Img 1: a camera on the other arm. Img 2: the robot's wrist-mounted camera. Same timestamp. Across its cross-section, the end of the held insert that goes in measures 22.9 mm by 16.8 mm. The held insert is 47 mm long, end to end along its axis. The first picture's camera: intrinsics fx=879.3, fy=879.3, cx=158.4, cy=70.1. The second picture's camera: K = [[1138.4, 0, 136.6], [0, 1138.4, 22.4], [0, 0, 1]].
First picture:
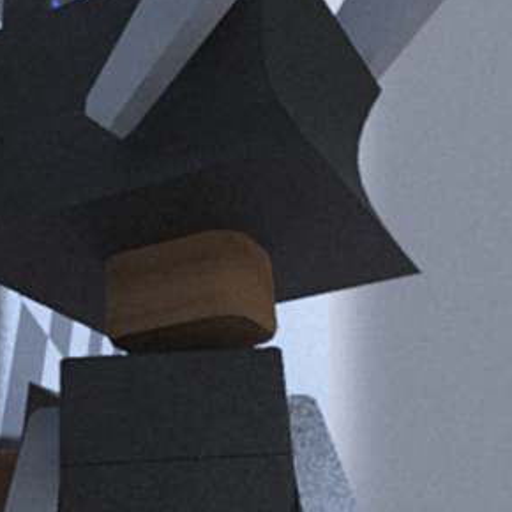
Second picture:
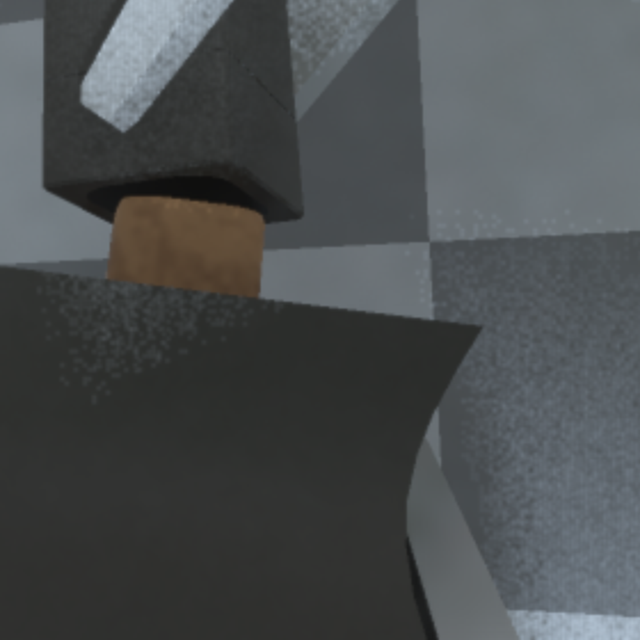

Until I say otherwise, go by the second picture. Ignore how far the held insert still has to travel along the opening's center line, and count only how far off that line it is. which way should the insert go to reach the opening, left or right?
left
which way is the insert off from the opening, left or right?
right
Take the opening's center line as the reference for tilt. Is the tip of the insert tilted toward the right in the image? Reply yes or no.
yes
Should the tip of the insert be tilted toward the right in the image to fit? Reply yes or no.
no
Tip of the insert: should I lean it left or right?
Left.
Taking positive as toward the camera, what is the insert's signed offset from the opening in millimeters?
+3.7 mm
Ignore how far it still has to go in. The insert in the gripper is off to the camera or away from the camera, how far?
To the camera, 3.7 mm.
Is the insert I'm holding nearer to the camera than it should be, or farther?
It's nearer than it should be.
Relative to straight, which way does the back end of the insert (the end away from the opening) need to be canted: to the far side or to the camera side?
Camera side
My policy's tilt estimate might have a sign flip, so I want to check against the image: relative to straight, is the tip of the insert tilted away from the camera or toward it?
The tip is tilted toward the camera.
